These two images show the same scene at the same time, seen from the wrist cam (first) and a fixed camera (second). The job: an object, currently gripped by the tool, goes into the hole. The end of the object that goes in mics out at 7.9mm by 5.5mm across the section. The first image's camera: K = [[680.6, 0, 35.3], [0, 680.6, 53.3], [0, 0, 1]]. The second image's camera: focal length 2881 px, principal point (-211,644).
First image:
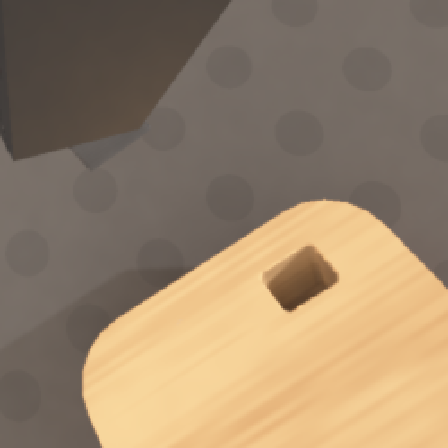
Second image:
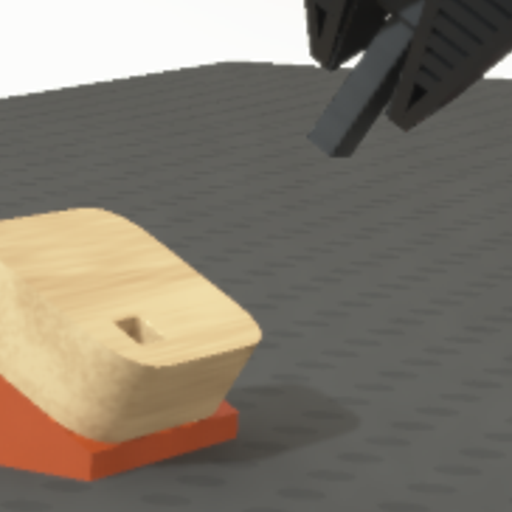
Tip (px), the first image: (109,133)
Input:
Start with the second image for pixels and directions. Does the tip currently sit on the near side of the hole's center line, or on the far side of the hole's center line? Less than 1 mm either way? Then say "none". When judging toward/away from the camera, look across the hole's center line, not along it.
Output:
Far side
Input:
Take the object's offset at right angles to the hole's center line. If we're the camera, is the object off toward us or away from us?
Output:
away from us
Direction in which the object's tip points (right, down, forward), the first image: [0.48, 0.59, 0.65]
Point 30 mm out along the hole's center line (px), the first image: (255,166)
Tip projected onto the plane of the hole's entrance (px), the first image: (201,279)
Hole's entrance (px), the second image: (139,330)
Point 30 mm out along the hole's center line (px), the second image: (231,176)
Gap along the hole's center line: 39 mm
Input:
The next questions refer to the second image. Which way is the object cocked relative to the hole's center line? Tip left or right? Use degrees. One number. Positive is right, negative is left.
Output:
-3
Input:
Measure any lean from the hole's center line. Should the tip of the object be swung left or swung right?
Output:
It should be swung right.
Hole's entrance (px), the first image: (298,277)
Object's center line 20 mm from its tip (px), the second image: (401,40)
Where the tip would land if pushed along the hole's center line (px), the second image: (205,347)
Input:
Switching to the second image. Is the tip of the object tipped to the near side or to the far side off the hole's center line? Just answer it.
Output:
Near side
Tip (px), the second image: (328,147)
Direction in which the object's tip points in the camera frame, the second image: [-0.48, 0.74, 0.47]
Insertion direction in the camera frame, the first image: [0.41, 0.62, 0.67]
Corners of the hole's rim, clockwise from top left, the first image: (257,275), (310,241), (341,278), (286,313)
